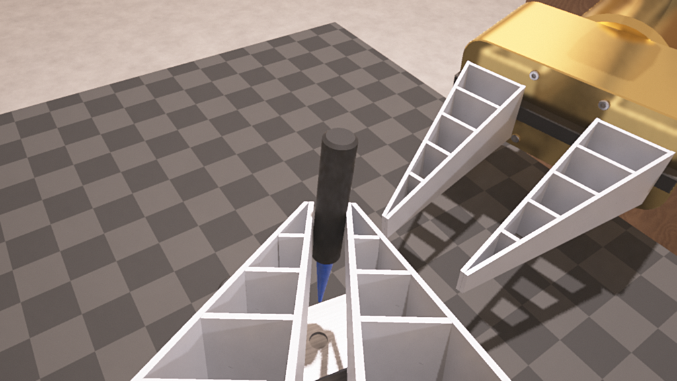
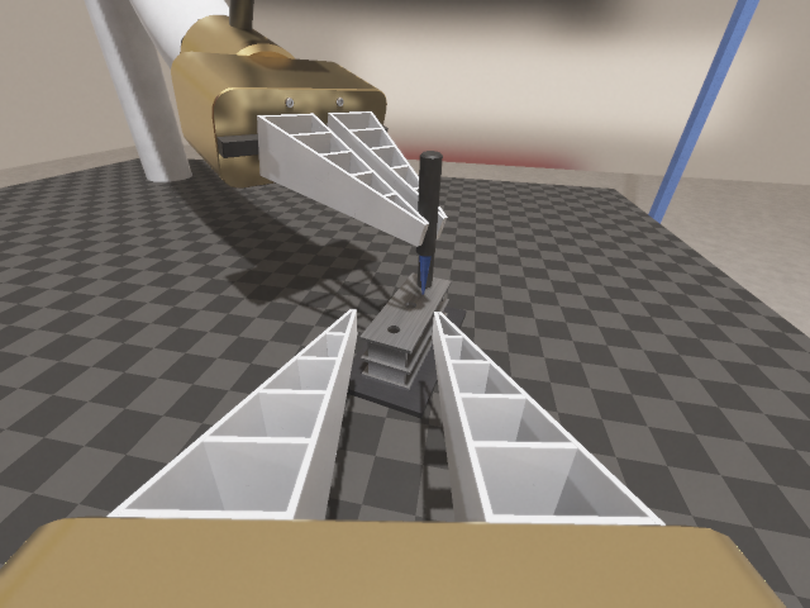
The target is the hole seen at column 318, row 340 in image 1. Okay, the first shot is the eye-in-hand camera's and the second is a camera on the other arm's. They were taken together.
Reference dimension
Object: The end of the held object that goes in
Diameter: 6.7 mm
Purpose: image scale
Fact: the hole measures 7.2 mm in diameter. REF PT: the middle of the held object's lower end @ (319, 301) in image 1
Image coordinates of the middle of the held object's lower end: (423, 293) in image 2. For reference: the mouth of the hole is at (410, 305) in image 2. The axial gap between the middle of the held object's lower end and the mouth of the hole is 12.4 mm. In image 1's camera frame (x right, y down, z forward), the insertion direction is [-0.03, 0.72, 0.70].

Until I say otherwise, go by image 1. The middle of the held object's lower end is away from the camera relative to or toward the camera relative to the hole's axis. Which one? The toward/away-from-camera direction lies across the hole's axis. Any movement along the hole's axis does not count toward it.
away

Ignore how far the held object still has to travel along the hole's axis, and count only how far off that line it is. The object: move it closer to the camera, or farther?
Closer

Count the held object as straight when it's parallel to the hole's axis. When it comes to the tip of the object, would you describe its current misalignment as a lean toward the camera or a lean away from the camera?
Toward

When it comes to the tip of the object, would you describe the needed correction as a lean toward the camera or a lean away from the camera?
Away

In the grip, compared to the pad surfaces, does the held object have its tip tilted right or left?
left

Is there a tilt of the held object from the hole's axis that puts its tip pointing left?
yes

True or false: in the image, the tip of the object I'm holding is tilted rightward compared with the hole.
False
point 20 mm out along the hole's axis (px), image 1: (318, 312)
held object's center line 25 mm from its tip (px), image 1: (325, 258)
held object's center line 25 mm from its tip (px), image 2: (425, 255)
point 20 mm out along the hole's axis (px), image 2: (412, 276)
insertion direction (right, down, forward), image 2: [-0.03, 0.84, 0.54]
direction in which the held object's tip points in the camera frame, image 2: [-0.01, 0.80, 0.61]
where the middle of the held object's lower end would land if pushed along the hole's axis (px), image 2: (421, 311)
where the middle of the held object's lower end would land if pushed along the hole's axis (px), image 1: (319, 318)
